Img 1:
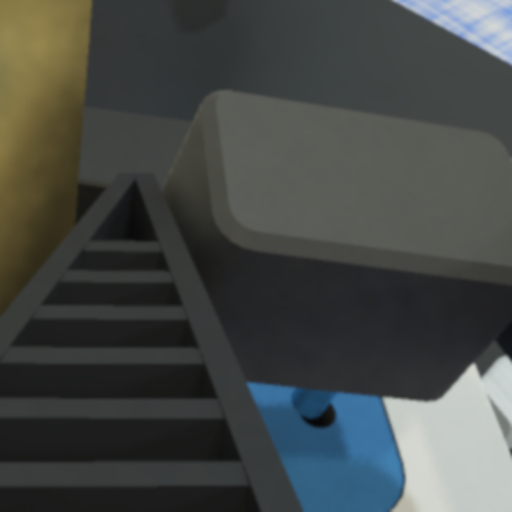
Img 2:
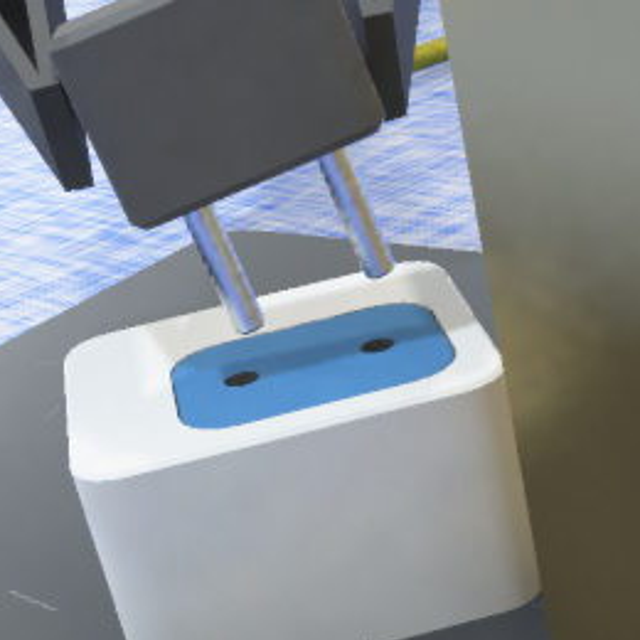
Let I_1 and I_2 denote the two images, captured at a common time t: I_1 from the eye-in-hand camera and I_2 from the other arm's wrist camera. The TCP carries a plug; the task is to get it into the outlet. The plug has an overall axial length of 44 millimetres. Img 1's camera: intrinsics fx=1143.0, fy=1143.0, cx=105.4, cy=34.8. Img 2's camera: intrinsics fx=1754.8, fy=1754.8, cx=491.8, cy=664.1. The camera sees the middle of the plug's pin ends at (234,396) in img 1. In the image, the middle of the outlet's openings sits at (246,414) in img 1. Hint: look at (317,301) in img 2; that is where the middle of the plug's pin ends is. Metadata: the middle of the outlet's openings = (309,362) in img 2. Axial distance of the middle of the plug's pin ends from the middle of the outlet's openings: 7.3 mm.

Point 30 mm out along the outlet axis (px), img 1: (284,261)

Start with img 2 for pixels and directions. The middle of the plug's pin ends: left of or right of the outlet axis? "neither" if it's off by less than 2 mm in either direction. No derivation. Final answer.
Right
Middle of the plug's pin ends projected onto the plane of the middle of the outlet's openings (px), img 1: (227,429)

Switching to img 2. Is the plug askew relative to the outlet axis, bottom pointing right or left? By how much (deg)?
Right, 11 deg

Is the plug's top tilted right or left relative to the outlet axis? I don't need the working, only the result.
Left
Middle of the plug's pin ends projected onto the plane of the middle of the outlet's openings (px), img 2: (328,351)

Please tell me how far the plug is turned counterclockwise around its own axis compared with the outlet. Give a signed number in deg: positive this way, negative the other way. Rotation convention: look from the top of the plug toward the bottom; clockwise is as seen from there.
-2

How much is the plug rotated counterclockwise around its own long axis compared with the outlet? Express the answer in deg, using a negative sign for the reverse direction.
-2

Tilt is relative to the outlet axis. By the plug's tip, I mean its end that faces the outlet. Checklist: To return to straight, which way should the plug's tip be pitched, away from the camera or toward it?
The tip should be pitched 5° away from the camera.

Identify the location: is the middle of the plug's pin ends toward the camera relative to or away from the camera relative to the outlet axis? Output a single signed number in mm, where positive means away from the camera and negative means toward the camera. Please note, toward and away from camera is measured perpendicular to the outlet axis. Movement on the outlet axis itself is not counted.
2.3
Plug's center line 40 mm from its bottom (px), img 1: (363,199)
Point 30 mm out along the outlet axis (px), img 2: (258,144)
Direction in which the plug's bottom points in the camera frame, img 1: [-0.25, 0.71, 0.66]

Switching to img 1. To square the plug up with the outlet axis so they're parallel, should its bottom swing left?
No

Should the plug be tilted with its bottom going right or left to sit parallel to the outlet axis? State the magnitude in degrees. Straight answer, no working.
Right, 12 deg
